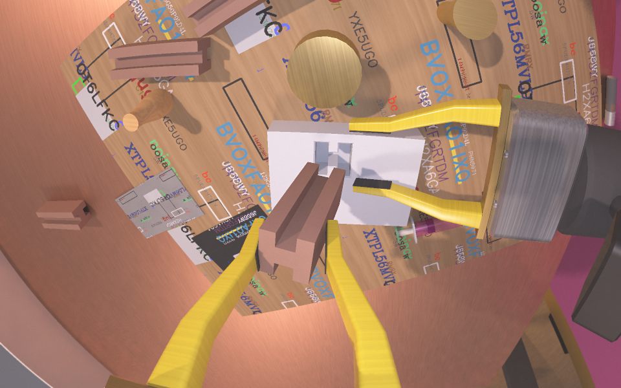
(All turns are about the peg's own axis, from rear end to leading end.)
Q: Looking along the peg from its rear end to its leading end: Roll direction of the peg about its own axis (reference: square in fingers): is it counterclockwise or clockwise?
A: Clockwise
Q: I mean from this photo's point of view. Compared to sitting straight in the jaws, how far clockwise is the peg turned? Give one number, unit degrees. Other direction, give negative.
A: 7
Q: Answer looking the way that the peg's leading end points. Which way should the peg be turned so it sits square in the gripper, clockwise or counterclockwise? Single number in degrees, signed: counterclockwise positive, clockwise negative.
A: 7
